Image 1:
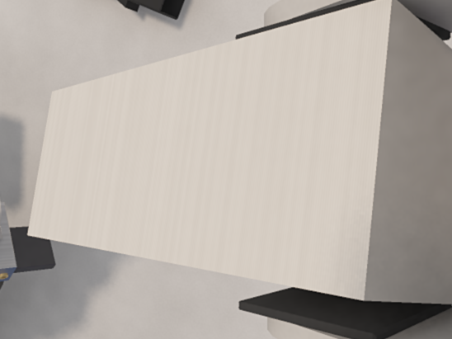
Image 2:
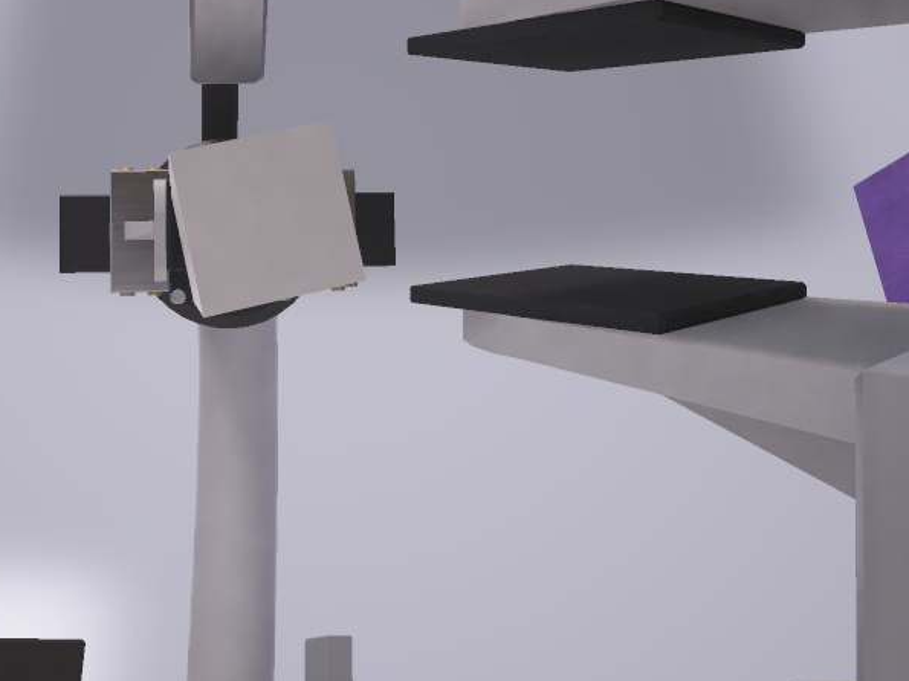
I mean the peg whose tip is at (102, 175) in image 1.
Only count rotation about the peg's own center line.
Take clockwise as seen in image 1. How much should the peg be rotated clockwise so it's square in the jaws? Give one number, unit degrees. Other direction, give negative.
-11
